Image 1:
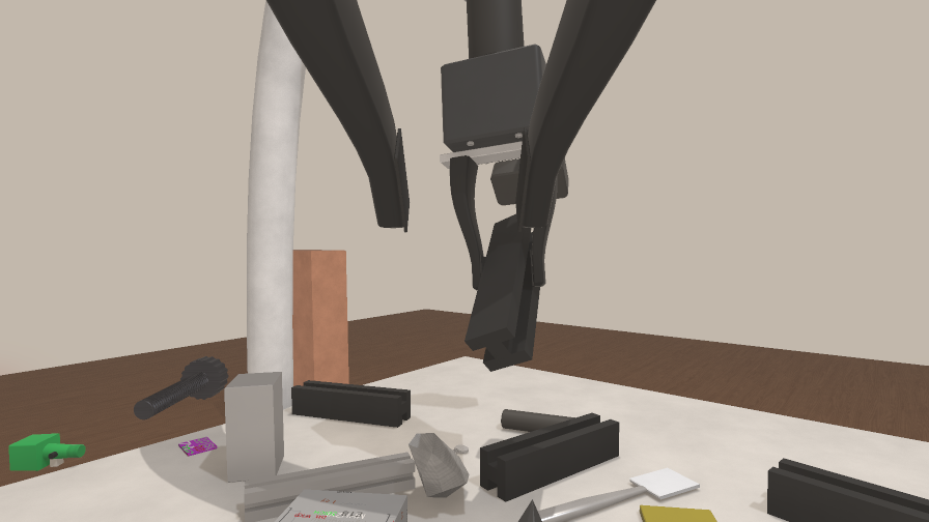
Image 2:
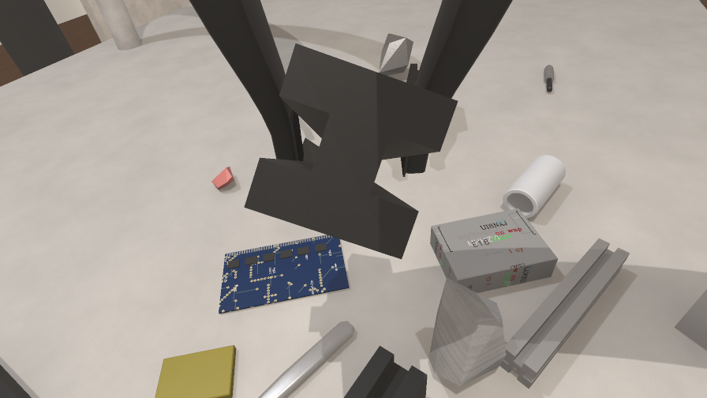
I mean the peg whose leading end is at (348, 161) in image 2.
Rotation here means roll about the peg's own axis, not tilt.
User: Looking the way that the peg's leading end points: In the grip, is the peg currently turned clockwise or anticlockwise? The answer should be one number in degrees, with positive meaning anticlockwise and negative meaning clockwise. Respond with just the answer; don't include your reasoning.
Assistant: -18.9
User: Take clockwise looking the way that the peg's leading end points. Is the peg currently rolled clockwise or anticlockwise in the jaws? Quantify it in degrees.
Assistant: 18.9° clockwise
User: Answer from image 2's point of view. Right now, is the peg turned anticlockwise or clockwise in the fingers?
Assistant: Clockwise
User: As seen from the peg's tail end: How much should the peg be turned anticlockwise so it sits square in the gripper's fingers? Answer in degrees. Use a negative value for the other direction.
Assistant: +18.9
